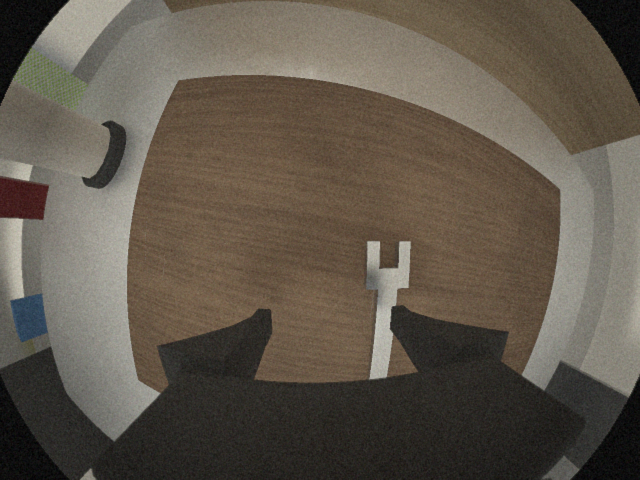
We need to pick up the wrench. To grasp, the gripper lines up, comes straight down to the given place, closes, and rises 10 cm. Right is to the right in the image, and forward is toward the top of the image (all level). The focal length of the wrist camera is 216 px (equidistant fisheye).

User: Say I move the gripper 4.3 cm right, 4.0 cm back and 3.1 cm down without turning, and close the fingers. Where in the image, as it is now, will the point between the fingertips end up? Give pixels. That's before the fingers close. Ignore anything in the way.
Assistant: (376, 346)

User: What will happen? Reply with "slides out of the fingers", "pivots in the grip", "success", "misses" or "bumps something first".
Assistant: success
